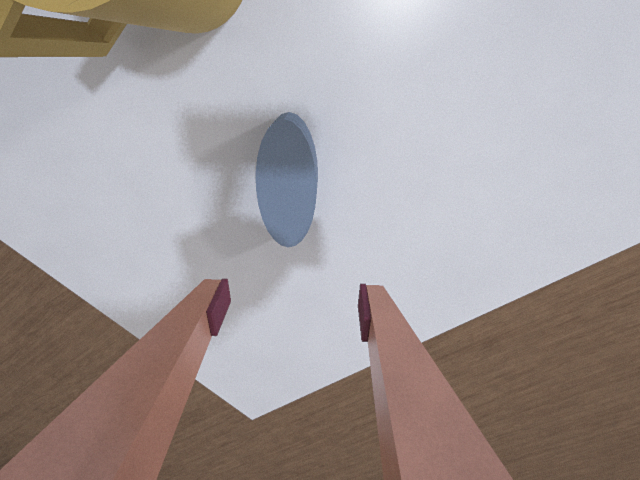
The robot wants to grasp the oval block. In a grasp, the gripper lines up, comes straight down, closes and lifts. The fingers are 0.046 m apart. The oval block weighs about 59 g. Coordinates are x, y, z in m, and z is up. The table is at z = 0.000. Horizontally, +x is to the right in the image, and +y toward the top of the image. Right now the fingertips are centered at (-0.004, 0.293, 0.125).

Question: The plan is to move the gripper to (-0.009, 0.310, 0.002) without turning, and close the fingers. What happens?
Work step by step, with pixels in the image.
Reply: Open fingertips: (268, 152) and (338, 154)
Their height above the table: 0.002 m
Way in: a finger hits the oval block at (262, 170).
Answer: A finger hits the oval block on the way in.

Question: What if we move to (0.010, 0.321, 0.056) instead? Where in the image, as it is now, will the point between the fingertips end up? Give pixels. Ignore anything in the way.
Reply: (334, 158)

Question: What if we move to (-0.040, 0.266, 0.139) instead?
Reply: (194, 372)

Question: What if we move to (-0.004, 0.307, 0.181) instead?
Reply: (261, 425)

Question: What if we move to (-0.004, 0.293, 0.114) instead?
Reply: (296, 274)
